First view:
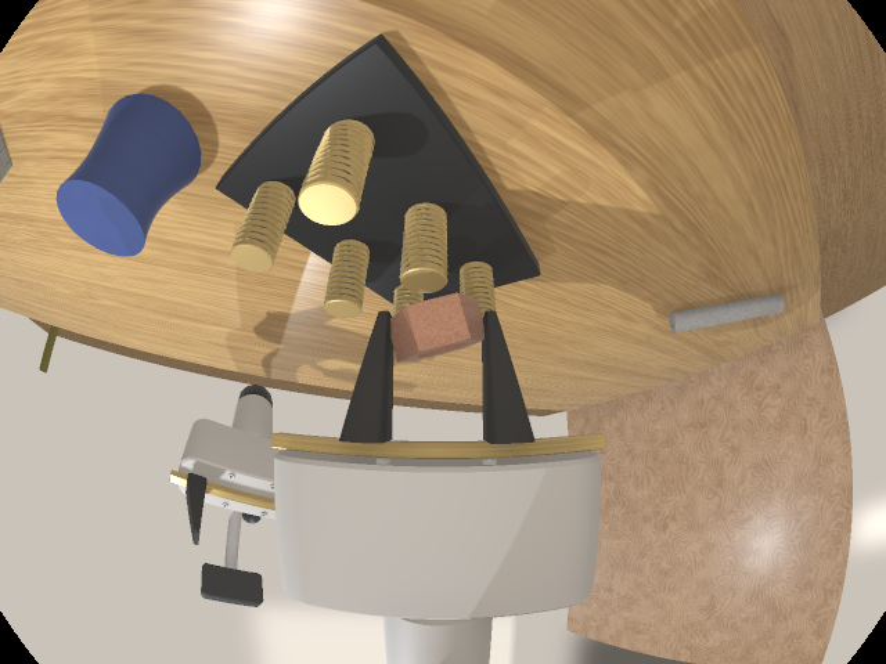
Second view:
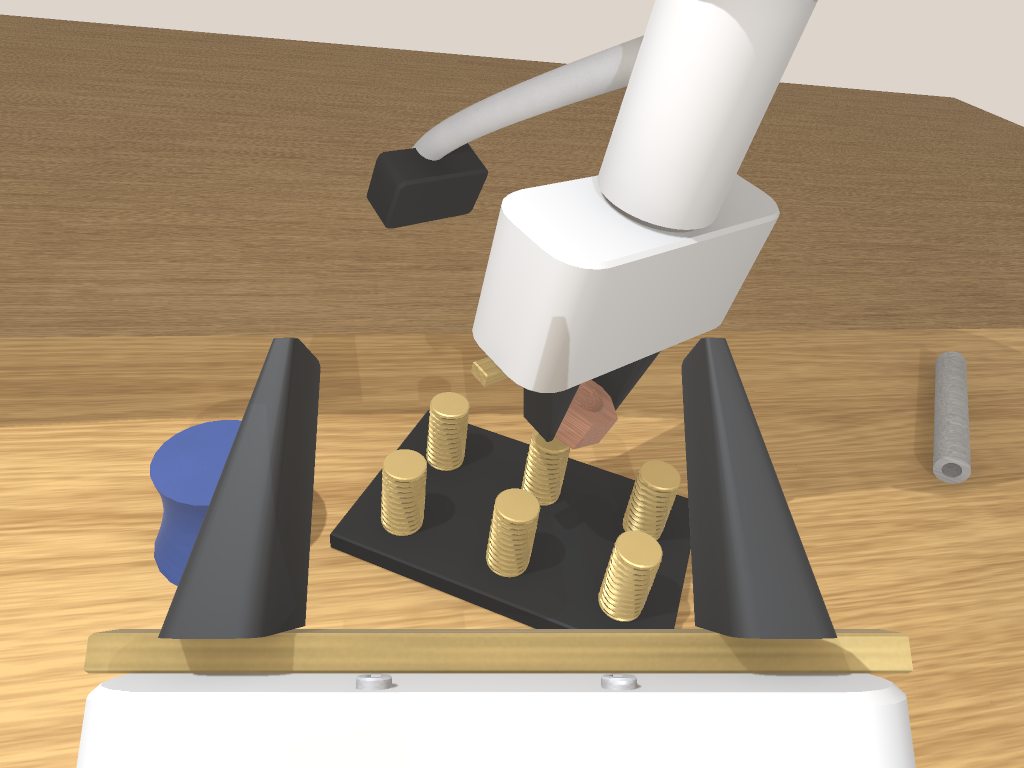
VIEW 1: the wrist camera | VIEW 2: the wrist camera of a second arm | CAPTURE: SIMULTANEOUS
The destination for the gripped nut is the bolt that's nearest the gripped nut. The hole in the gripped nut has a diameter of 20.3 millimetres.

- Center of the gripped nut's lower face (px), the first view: [432, 309]
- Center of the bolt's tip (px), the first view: [423, 282]
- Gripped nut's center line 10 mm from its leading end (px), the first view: [438, 333]
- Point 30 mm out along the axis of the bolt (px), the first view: [421, 352]
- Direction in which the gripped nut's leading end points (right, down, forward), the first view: [-0.26, -0.95, 0.15]
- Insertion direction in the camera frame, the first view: [0.00, -0.92, 0.39]
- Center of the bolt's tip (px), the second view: [551, 437]
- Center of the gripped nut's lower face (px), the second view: [565, 420]
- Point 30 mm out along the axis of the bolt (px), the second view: [562, 387]
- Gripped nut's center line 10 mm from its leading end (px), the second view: [576, 406]
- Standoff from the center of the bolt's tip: 10.8 mm
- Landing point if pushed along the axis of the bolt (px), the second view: [561, 438]
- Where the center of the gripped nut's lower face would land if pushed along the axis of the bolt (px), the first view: [432, 286]
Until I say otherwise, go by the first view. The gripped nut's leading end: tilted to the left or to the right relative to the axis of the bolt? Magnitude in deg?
16° left
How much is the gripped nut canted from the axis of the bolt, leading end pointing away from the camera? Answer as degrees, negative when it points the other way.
-13
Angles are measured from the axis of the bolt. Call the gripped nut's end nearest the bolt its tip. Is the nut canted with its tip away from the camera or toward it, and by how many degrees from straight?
Tip toward the camera, 13°
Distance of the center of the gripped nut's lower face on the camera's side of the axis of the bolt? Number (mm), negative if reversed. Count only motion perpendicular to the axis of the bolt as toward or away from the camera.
-2.7
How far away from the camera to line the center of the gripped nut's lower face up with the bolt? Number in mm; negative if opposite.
-2.7
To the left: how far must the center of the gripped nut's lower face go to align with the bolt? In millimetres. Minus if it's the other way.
3.8
